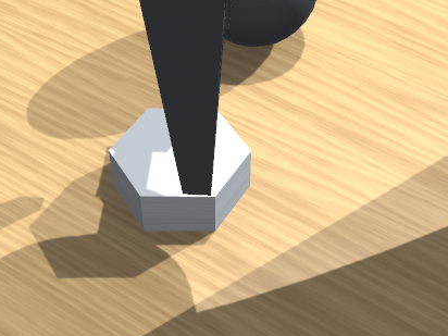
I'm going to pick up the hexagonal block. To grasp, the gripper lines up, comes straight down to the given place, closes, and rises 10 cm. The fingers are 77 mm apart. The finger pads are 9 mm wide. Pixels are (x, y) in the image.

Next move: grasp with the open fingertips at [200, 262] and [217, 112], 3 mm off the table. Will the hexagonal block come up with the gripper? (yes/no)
yes
